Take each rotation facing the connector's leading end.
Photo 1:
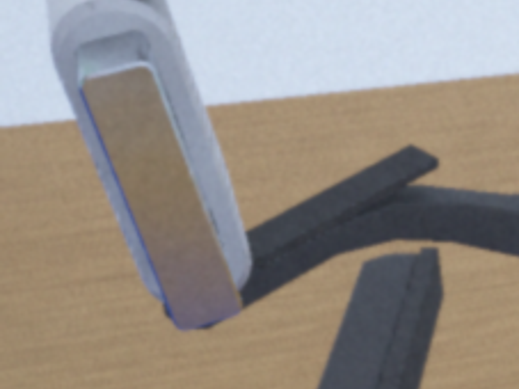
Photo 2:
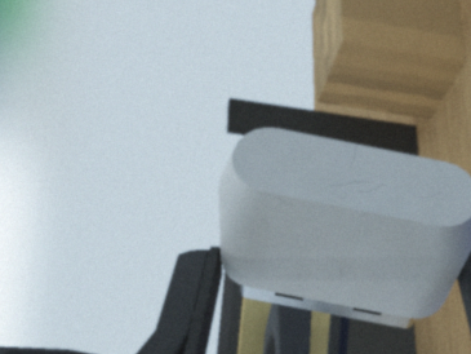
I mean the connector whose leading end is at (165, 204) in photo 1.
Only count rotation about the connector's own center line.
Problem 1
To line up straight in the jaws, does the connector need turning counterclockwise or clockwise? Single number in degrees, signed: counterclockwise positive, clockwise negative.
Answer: -10
